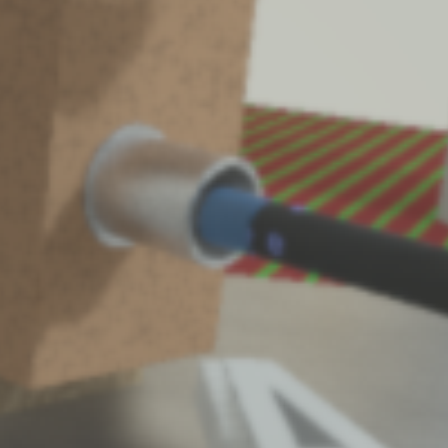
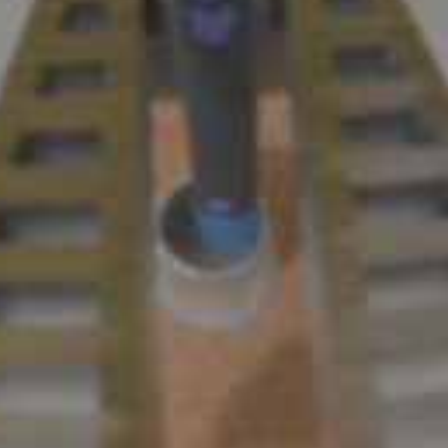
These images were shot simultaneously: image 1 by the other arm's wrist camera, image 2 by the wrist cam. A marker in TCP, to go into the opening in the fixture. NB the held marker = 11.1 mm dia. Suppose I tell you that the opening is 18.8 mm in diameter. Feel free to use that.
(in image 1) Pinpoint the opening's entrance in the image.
(225, 213)
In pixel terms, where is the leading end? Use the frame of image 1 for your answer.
(215, 214)
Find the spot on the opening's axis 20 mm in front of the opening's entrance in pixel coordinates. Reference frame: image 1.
(306, 236)
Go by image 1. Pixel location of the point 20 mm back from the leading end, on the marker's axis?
(296, 238)
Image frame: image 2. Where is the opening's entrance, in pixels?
(210, 221)
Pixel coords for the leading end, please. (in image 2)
(227, 221)
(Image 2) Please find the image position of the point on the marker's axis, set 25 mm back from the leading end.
(224, 163)
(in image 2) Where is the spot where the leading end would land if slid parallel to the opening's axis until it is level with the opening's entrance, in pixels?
(227, 221)
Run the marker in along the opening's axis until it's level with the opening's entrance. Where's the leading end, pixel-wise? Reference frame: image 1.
(214, 214)
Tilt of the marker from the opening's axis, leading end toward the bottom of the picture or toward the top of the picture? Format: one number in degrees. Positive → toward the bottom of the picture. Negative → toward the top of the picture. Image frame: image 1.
0
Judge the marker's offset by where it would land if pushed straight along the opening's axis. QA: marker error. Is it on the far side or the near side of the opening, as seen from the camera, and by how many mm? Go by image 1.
Near side, 3.0 mm
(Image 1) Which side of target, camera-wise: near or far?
Near.
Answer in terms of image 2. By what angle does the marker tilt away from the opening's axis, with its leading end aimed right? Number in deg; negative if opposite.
0
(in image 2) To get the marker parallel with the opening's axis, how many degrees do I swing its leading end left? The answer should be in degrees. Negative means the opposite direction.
0
